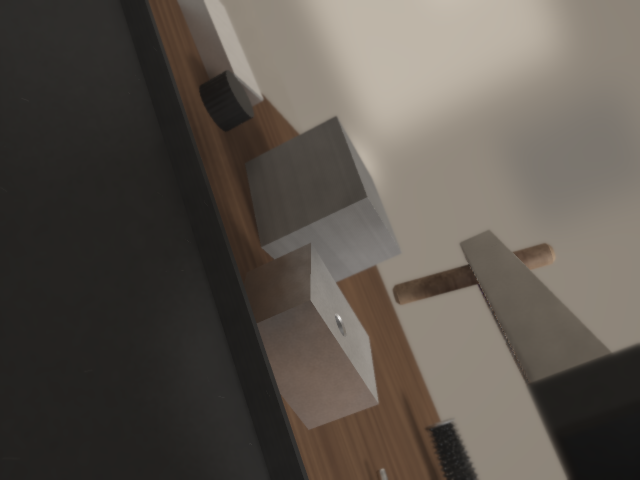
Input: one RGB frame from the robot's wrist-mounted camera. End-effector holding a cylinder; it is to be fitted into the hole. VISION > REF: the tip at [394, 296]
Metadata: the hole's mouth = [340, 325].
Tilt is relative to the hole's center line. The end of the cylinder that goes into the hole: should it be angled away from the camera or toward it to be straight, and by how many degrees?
Away from the camera, 4°
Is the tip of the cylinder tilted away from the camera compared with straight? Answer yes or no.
no
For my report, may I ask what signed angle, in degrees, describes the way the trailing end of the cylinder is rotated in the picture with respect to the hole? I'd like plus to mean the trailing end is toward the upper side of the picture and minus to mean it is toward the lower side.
-7°
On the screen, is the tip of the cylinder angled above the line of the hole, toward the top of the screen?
Yes
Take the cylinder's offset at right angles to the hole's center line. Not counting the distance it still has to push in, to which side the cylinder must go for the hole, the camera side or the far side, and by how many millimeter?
To the camera side, 3 mm.
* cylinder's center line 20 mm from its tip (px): [461, 277]
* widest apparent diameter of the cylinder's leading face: 14 px
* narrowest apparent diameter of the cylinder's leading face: 1 px
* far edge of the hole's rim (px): [343, 323]
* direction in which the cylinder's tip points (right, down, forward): [-0.94, 0.29, 0.17]
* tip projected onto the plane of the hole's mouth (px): [340, 318]
